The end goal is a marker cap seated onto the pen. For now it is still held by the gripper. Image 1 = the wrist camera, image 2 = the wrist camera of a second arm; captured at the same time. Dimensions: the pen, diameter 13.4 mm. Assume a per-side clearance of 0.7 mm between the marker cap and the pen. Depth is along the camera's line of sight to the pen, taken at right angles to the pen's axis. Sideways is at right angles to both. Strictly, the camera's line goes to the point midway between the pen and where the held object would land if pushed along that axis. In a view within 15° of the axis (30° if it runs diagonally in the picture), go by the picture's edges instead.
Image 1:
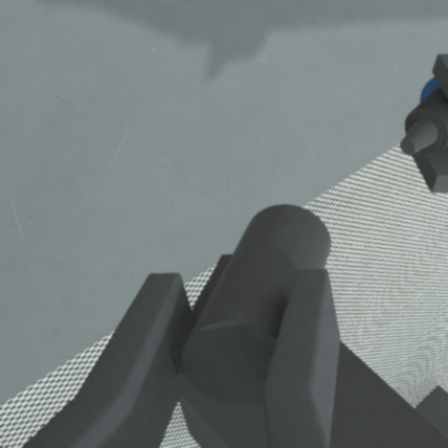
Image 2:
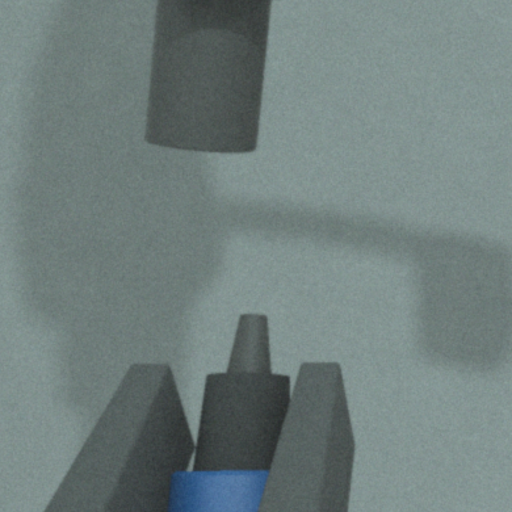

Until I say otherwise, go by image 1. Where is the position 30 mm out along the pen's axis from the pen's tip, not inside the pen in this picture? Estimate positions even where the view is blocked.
[333, 210]

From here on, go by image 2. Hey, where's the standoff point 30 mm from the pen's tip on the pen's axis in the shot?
[268, 129]

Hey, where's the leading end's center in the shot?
[201, 145]

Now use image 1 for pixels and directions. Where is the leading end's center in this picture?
[288, 240]

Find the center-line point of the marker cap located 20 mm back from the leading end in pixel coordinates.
[263, 300]

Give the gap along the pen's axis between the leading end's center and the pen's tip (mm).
30.2

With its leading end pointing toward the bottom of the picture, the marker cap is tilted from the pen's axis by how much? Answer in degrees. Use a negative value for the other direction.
-16

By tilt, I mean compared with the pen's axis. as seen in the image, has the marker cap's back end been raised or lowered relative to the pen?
it's been lowered.

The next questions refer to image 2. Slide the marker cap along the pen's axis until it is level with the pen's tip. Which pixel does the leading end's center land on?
[182, 324]

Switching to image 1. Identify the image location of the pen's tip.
[407, 147]

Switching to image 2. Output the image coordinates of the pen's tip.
[253, 315]

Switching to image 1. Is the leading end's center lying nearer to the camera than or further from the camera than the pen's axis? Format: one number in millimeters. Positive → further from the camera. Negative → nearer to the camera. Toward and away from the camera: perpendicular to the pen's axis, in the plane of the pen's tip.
15.9

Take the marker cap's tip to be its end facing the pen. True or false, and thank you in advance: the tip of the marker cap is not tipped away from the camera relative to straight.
False

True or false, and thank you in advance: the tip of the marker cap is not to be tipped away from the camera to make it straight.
True

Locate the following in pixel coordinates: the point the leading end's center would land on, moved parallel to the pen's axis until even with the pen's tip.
[366, 175]

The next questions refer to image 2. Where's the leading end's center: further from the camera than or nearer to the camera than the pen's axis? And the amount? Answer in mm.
12.1 mm further

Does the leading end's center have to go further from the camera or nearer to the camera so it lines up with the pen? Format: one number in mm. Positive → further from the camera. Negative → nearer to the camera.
-12.1

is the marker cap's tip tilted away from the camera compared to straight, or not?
yes

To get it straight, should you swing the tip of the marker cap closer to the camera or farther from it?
closer
